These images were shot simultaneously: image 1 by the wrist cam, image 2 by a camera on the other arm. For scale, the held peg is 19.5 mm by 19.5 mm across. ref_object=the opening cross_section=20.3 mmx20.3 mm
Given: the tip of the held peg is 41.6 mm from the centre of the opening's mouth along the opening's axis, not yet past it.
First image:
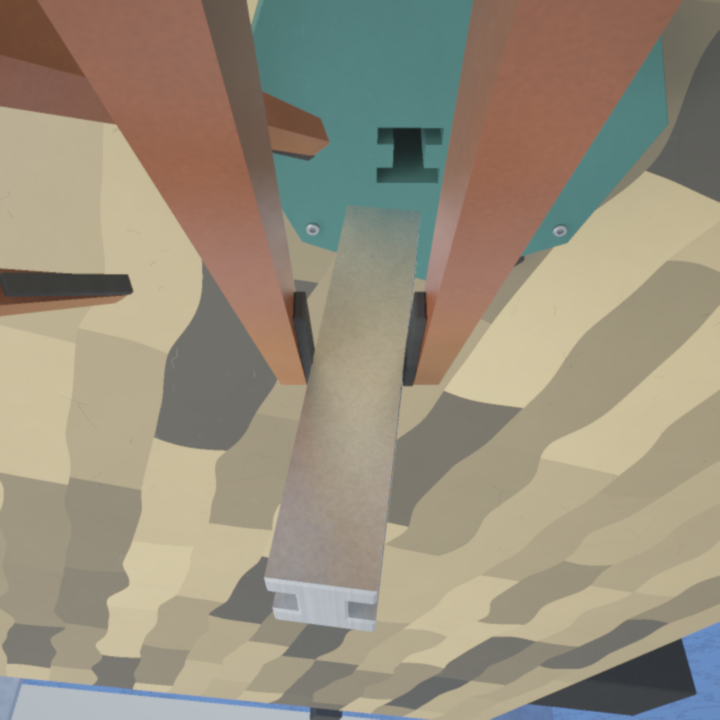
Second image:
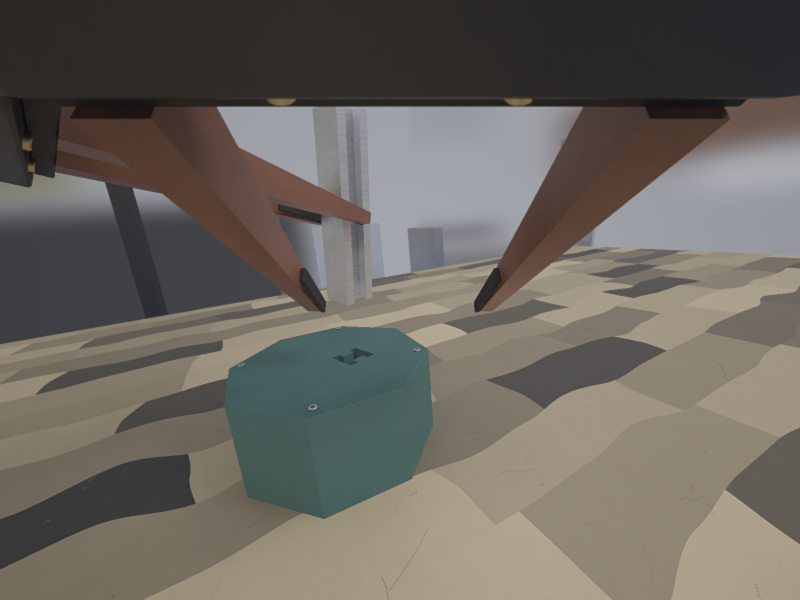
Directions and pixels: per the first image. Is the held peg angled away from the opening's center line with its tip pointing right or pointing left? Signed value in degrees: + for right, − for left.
7
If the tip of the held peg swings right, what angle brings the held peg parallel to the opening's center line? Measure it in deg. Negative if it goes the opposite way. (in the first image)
-7
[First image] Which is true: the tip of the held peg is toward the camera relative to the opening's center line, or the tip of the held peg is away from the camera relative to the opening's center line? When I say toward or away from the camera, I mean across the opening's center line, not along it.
toward
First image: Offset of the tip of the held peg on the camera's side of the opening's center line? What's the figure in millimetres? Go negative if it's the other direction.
3
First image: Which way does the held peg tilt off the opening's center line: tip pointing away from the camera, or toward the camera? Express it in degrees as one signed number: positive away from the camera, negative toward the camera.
1
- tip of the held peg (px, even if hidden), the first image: (383, 235)
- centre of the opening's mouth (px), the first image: (408, 156)
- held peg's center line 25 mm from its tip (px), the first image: (372, 299)
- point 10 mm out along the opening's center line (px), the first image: (410, 175)
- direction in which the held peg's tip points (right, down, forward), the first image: [0.13, -0.76, 0.63]
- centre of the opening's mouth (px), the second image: (353, 356)
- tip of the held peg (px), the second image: (350, 299)
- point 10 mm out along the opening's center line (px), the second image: (351, 342)
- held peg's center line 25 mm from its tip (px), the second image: (347, 259)
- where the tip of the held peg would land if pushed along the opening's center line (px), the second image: (358, 360)
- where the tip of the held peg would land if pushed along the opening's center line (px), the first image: (381, 148)
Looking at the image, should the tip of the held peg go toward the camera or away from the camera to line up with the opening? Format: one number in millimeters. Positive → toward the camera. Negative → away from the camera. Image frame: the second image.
-9
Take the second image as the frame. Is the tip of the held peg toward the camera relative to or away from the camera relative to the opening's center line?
toward
